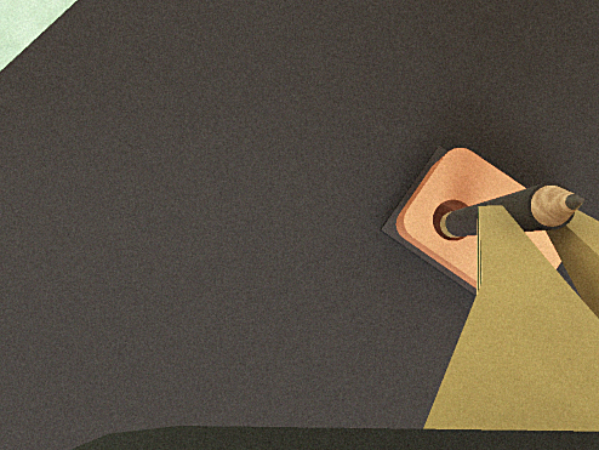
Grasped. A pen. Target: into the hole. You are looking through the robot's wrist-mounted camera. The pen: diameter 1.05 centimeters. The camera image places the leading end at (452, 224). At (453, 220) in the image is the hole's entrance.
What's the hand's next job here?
It's lined up and straight, so slide it straight in.
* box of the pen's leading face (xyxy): [442, 214, 462, 234]
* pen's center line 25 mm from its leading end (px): (465, 222)
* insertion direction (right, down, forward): [0.02, 0.05, 1.00]
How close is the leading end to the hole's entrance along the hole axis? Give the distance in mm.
Can't tell exactly from nearly end-on: roughly 0 to 20 mm. A look from the side would settle it.
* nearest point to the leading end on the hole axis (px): (454, 220)
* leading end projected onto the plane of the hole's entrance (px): (451, 224)
